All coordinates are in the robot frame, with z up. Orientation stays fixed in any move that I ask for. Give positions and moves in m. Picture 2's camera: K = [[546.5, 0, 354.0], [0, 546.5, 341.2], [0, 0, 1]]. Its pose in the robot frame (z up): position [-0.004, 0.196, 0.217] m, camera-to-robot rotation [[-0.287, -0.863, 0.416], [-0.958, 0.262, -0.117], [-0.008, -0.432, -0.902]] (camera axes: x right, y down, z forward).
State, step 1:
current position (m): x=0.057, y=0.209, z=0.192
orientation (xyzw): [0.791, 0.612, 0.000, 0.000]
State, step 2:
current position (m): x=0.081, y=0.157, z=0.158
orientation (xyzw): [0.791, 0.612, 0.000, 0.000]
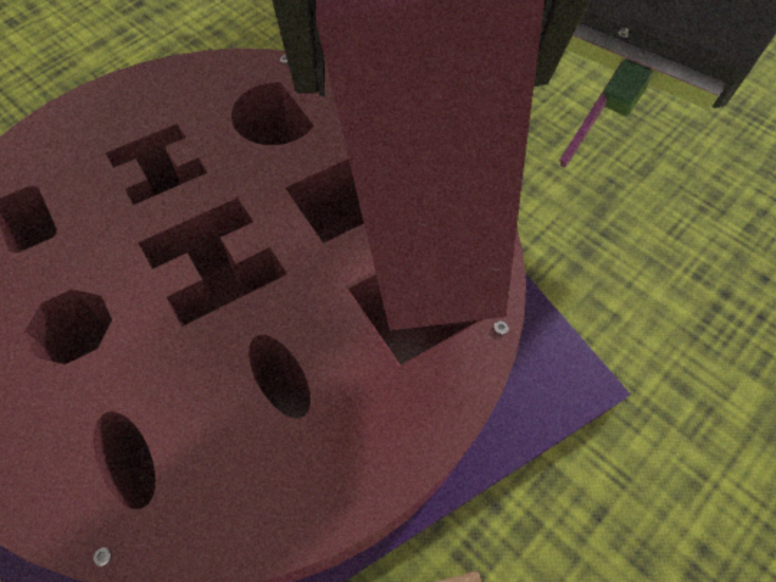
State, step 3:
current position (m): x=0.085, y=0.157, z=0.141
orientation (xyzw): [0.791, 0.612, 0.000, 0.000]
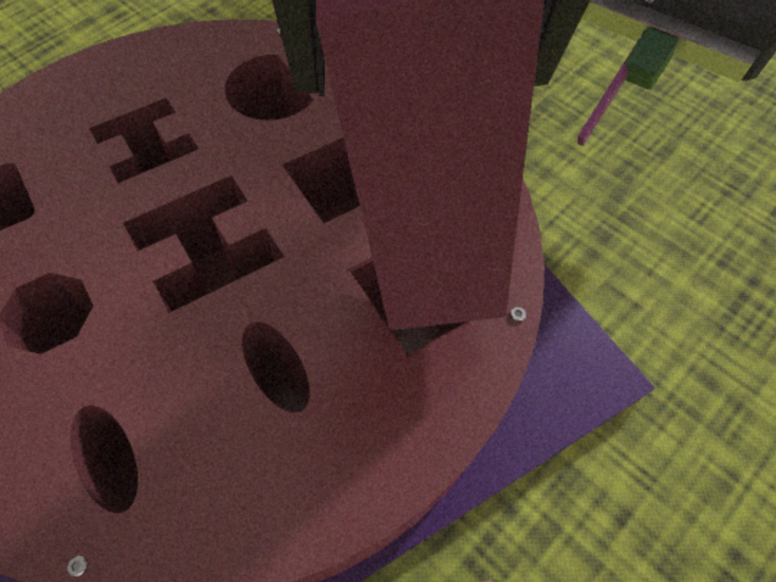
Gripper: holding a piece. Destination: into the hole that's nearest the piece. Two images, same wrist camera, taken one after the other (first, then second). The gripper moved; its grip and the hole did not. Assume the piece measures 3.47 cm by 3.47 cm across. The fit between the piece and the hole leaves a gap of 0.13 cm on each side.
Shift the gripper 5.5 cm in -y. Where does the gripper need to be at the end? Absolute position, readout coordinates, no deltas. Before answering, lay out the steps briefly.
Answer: Now at x=0.085, y=0.157, z=0.141
Move by x=0.000, y=-0.055, z=0.000
x: 0.085 + 0.000 = 0.085
y: 0.157 - 0.055 = 0.102
z: 0.141 + 0.000 = 0.141
Answer: x=0.085, y=0.102, z=0.141

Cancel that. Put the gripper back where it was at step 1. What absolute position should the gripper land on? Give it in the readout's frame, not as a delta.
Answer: x=0.057, y=0.209, z=0.192

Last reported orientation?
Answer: [0.791, 0.612, 0.000, 0.000]
